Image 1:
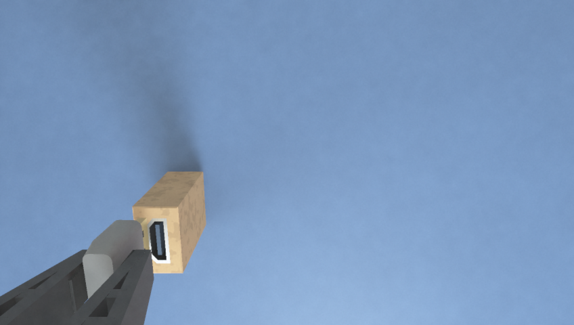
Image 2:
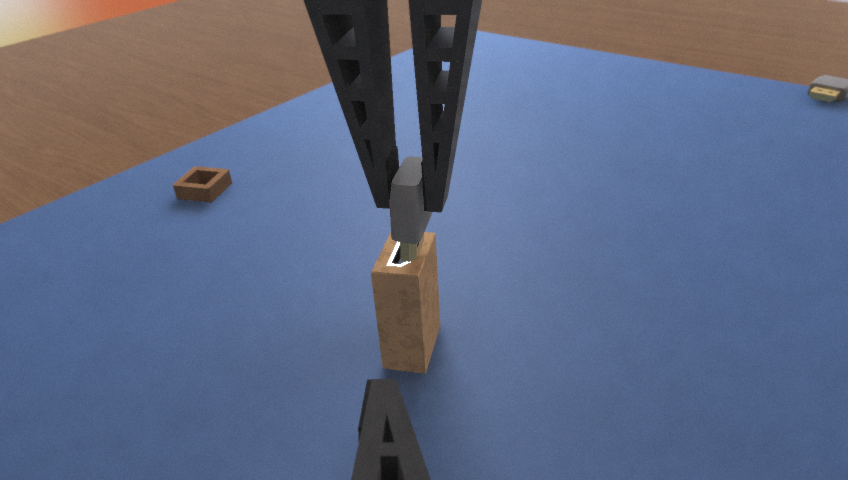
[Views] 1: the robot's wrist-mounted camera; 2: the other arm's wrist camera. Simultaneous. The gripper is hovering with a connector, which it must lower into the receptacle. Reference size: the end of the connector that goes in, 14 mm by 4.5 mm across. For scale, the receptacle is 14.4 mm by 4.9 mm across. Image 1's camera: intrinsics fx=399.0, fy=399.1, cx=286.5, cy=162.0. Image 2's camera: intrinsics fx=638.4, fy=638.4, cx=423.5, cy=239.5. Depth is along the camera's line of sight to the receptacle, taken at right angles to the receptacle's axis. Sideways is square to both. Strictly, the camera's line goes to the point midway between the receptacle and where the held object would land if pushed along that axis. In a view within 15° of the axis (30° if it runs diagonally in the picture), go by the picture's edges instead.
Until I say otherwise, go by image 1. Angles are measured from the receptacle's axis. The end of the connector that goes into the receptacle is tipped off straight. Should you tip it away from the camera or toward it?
away
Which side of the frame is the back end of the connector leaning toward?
Left
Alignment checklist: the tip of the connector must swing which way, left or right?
left
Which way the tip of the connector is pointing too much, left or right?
It points too much to the right.
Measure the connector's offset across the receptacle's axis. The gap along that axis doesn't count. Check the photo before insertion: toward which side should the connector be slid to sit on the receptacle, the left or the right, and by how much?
The right, 5 mm
